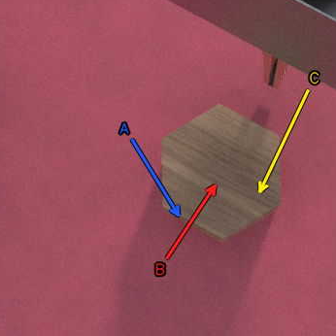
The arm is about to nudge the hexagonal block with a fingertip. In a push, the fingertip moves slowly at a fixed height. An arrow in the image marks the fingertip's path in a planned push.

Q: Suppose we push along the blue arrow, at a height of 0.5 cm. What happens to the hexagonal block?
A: It slides, and turns counterclockwise by about 20° (seen from above).

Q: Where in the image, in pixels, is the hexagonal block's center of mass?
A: (221, 176)

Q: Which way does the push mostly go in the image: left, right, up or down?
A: down

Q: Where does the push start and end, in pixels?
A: From (132, 139) to (178, 215)
